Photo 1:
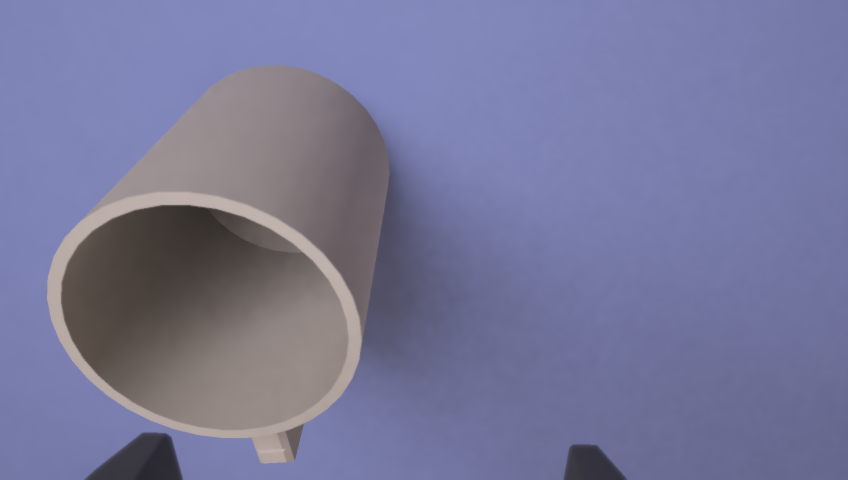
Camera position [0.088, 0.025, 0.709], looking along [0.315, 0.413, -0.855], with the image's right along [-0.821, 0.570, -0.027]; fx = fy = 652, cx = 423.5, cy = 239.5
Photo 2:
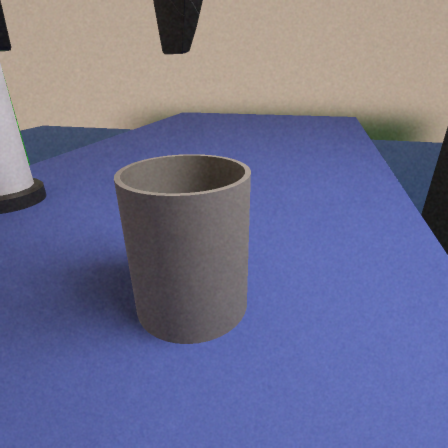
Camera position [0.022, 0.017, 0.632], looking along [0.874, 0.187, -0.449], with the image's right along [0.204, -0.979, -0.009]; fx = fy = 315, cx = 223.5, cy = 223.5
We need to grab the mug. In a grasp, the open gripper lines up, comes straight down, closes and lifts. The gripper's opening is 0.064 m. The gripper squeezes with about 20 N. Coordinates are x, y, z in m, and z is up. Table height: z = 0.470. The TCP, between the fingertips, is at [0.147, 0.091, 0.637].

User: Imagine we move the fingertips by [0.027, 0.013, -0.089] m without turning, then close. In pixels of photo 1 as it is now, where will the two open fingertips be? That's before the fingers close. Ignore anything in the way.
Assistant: [248, 281] and [458, 286]

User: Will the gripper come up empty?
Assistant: No.

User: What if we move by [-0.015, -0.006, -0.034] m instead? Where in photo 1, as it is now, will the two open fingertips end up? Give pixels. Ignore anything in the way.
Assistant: [269, 277] and [591, 284]

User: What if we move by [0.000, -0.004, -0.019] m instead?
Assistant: [199, 369] and [539, 378]
